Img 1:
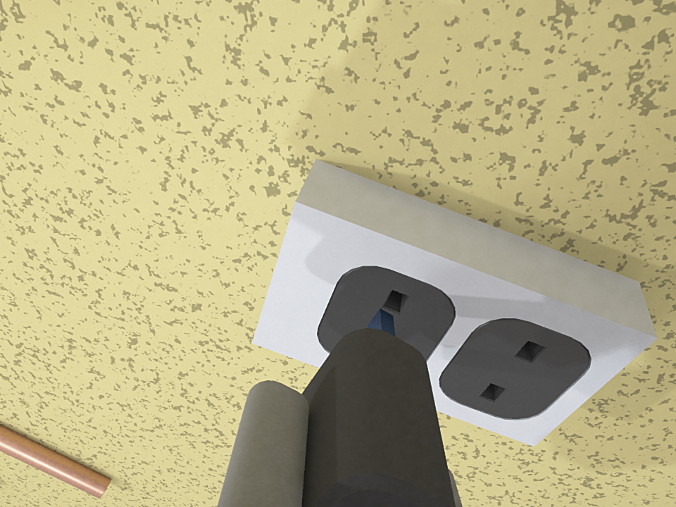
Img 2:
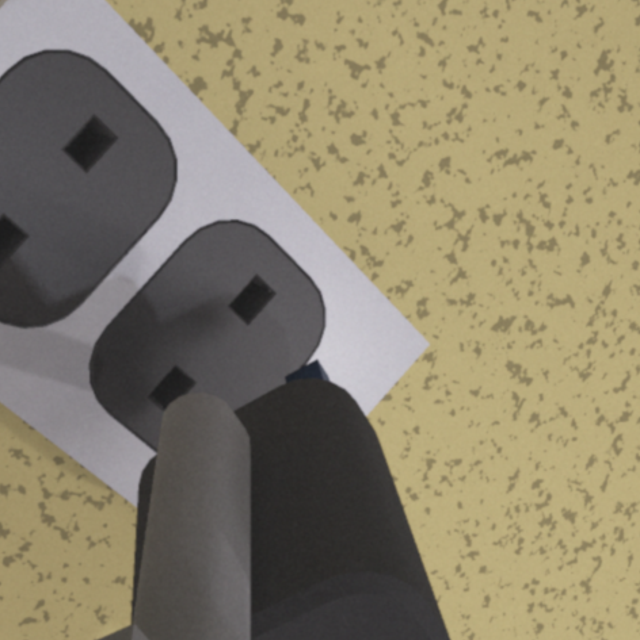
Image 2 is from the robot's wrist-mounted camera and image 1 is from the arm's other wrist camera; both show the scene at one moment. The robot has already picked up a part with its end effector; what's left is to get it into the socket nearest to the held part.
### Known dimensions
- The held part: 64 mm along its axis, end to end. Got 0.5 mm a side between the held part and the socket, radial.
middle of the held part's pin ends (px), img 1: (357, 350)
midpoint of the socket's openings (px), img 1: (382, 326)
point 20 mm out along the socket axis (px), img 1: (371, 380)
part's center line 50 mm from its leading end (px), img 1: (355, 500)
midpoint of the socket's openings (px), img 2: (212, 344)
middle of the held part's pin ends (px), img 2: (250, 405)
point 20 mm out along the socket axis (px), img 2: (251, 376)
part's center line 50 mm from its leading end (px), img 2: (279, 610)
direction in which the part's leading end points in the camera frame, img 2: [-0.05, -0.44, 0.89]
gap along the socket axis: 15.0 mm
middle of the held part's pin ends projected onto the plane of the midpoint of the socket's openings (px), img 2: (221, 380)
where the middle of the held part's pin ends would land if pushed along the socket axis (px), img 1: (367, 311)
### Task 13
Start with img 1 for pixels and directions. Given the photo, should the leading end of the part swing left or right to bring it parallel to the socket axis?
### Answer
right
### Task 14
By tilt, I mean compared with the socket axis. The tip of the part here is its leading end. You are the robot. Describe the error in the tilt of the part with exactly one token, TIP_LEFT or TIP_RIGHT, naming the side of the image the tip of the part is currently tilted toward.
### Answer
TIP_LEFT
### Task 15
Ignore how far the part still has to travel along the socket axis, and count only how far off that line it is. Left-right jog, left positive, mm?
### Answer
-5.3 mm
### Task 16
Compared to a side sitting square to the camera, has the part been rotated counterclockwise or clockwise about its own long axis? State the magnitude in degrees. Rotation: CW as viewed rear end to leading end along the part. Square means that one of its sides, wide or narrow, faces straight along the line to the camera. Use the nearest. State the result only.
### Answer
clockwise, 31 degrees
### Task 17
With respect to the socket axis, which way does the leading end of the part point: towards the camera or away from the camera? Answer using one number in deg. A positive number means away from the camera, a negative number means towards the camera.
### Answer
+19
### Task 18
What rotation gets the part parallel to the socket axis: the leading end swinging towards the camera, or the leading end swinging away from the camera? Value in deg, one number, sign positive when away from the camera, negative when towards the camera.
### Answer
-19
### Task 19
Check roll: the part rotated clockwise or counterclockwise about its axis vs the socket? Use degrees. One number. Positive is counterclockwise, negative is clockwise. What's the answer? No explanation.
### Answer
-12
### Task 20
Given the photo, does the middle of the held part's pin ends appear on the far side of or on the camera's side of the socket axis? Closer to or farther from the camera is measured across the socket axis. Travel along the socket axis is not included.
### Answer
camera's side
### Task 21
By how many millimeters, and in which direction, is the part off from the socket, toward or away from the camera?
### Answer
4.8 mm toward the camera
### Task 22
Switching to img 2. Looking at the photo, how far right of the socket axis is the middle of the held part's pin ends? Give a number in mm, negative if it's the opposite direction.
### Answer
+1.8
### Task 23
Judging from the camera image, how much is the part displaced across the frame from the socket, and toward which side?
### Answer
1.8 mm toward the right
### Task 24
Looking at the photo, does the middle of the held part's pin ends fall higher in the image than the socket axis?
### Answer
no
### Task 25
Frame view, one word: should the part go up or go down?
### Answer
up
